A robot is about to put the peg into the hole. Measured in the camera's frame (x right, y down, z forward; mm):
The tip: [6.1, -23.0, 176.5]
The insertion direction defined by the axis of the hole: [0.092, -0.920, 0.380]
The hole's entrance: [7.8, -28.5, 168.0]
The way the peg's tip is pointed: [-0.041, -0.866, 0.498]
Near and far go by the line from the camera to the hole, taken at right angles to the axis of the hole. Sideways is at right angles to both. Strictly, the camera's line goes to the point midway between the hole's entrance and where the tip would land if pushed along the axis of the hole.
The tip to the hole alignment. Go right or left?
Right
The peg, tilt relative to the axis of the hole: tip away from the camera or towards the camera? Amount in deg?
Away, 8°
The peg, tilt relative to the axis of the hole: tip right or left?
Left
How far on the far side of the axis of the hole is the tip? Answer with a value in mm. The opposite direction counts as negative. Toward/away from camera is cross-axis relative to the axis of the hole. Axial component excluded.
10.0
